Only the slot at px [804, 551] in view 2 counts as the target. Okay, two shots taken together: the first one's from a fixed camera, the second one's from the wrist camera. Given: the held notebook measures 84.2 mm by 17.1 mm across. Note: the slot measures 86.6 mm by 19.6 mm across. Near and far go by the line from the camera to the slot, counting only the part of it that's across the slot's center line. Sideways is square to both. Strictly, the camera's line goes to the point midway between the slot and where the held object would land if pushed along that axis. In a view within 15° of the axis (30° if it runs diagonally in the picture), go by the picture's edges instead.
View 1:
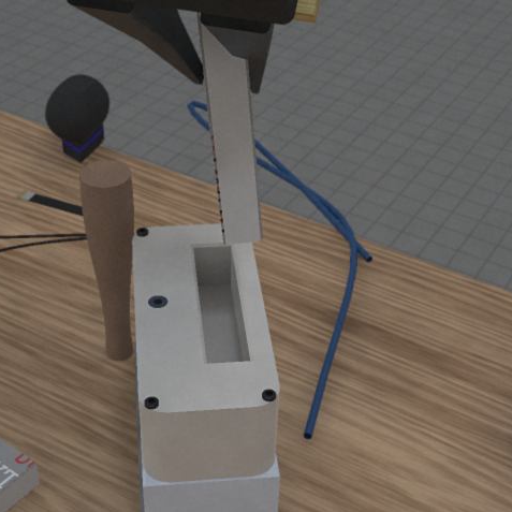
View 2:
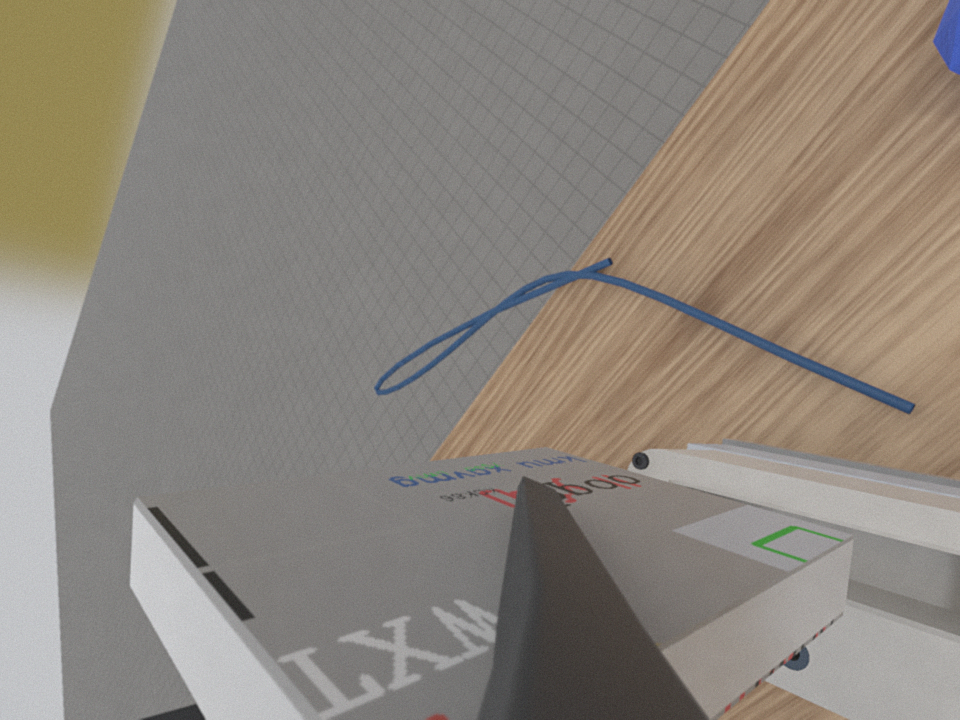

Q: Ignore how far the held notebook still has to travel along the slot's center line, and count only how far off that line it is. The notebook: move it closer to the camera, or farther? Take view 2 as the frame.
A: Closer

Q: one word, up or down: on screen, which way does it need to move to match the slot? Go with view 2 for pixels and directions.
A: down

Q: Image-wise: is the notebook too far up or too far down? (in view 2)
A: Too far up

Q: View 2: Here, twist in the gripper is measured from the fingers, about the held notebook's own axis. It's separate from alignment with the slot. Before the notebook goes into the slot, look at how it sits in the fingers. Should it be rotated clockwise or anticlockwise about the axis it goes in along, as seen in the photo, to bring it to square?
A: It should be rotated clockwise.

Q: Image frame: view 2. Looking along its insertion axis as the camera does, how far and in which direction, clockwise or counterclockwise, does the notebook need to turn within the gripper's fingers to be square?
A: It needs to turn 19.0° clockwise in the fingers.

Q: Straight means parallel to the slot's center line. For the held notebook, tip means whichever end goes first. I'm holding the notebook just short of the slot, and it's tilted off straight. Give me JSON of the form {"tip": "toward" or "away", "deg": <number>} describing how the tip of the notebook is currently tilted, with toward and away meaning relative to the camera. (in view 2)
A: {"tip": "toward", "deg": 4.2}

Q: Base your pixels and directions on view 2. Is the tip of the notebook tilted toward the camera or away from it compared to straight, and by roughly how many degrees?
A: Toward the camera, 4.2°

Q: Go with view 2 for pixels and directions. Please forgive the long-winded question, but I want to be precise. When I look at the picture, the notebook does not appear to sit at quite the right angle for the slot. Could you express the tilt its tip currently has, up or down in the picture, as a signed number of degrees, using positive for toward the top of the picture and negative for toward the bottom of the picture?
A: +4.2°
